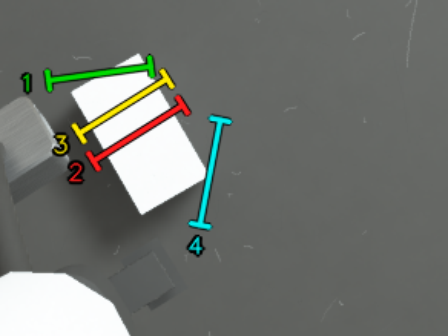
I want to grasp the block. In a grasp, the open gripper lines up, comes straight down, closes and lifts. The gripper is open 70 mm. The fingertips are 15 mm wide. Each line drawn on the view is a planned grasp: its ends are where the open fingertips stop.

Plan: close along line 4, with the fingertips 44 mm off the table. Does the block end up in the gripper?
No.
